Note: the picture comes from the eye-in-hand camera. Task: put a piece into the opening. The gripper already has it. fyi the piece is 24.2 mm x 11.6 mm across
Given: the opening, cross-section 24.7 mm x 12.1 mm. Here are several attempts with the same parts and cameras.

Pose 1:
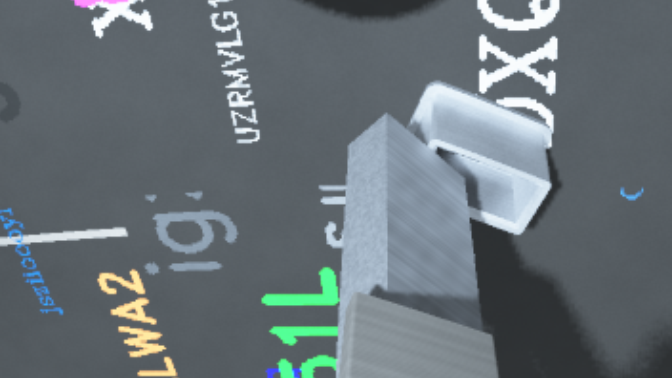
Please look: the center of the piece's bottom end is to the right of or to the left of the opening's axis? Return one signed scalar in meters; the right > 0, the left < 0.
-0.0158
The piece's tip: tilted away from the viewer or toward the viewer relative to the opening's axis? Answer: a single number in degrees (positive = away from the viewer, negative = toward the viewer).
-1
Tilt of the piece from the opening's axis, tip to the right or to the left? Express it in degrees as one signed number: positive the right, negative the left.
-4
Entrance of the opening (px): (478, 188)
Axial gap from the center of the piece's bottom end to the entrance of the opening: 0.0012 m

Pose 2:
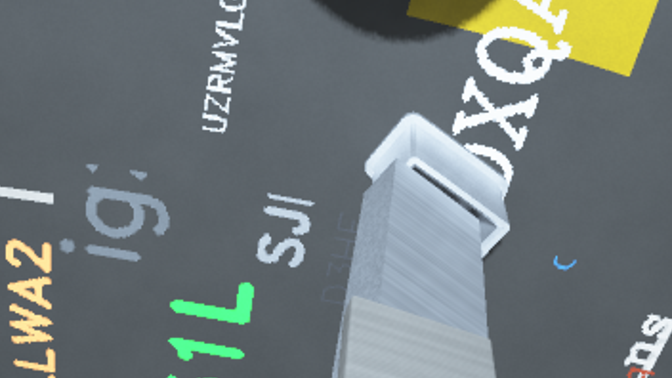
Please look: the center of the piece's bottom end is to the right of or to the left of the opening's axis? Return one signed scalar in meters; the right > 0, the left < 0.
-0.0041
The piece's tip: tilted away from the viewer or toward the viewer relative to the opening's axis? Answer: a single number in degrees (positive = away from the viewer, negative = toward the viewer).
0
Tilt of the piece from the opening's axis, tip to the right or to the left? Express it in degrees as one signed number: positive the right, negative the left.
2
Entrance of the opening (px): (440, 217)
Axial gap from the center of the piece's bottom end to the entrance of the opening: 0.0014 m

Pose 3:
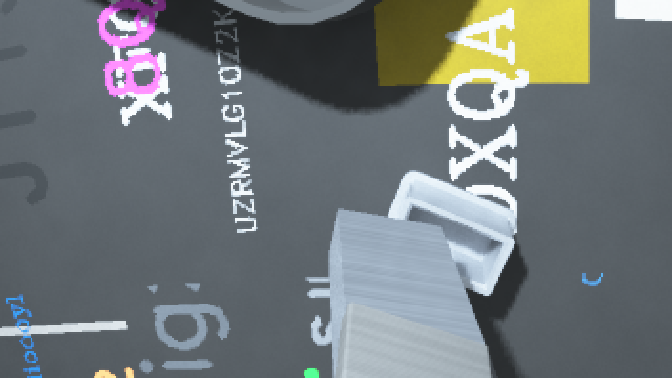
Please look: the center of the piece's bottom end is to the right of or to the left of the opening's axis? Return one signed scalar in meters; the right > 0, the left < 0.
-0.0156
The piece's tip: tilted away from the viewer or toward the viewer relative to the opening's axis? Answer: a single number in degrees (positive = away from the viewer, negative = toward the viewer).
-5
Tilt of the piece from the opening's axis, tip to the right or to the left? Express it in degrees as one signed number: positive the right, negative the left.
-9
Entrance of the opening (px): (449, 247)
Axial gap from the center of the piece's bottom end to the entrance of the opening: 0.0148 m

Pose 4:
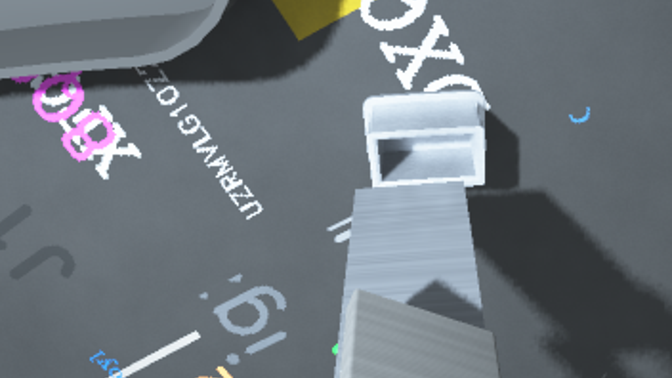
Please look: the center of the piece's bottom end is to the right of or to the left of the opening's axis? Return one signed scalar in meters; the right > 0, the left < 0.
-0.0043
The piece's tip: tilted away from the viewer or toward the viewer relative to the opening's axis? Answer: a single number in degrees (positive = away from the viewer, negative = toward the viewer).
0
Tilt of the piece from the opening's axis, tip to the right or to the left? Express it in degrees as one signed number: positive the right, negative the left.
0
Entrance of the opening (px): (427, 159)
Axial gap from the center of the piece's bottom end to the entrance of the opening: 0.0270 m

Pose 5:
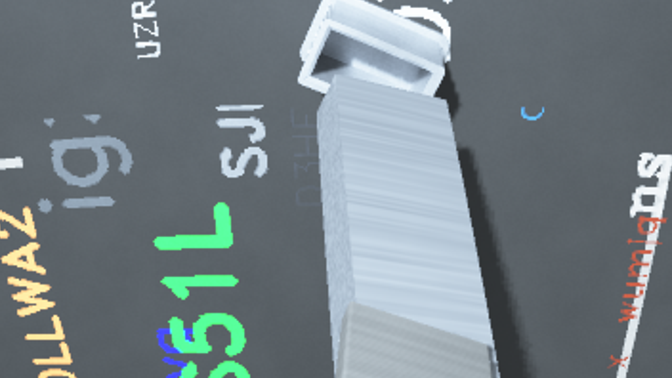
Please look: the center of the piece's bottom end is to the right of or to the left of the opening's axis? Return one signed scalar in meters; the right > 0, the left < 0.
0.0028
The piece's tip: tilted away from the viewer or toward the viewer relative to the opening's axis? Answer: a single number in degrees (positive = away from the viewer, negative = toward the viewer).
-24
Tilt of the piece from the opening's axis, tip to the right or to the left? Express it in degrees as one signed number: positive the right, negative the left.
-9
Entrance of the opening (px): (371, 74)
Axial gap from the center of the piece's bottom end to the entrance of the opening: 0.0162 m

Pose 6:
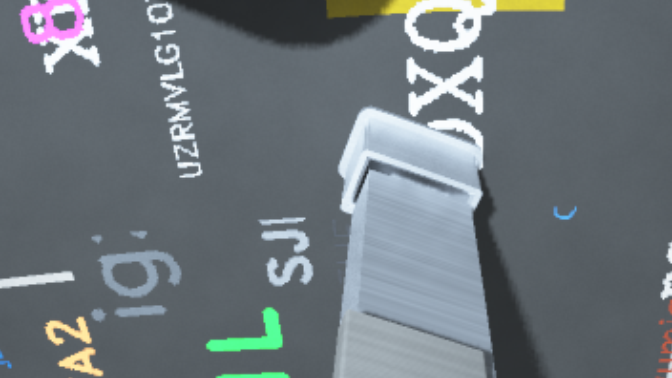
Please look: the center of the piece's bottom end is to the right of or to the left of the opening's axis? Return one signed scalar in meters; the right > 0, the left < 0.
0.0000
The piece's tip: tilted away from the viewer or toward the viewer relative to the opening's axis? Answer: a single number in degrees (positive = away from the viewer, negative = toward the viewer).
0
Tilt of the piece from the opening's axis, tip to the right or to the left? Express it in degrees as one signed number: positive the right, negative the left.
0
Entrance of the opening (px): (411, 200)
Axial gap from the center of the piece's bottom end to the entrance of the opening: 0.0040 m
